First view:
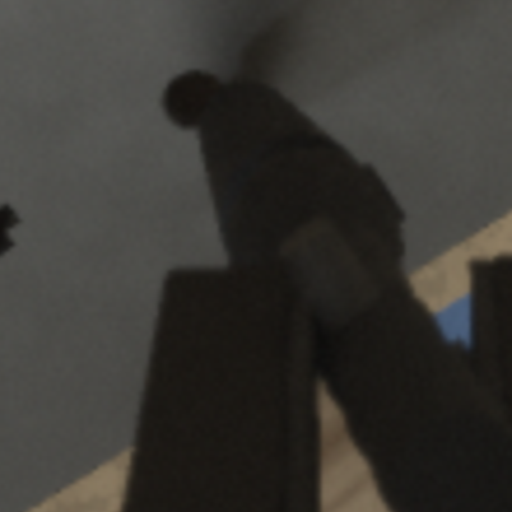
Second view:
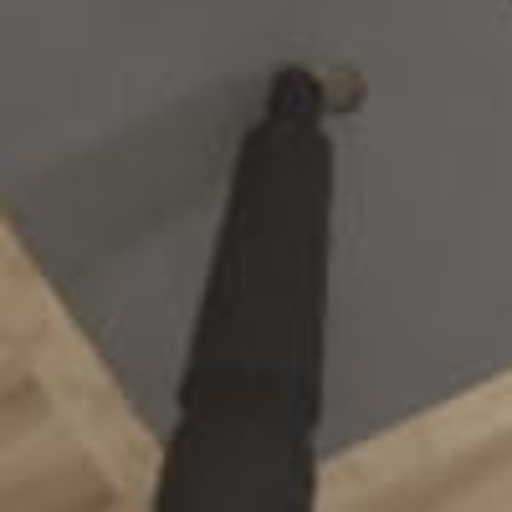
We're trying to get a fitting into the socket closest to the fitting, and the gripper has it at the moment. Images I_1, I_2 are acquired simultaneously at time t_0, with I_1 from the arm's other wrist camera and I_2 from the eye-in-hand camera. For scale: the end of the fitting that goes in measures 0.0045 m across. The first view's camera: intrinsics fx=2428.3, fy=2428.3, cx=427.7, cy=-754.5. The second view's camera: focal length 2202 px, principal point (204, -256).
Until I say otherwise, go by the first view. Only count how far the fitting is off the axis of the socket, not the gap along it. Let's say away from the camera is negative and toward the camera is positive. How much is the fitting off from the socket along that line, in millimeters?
-0.8 mm
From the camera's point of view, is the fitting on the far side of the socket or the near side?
The far side
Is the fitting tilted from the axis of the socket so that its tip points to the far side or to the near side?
Far side
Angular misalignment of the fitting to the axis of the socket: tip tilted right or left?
Left
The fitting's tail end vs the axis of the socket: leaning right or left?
Right
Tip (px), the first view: (235, 111)
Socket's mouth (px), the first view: (195, 100)
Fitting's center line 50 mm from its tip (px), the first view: (345, 295)
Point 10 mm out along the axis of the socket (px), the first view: (198, 173)
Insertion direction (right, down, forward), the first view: [-0.12, -0.20, 0.97]
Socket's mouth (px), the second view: (334, 90)
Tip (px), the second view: (297, 87)
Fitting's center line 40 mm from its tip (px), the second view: (233, 507)
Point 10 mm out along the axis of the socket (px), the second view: (335, 146)
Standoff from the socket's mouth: 0.9 mm
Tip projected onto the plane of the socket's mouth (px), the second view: (297, 82)
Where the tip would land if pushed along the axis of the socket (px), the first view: (234, 105)
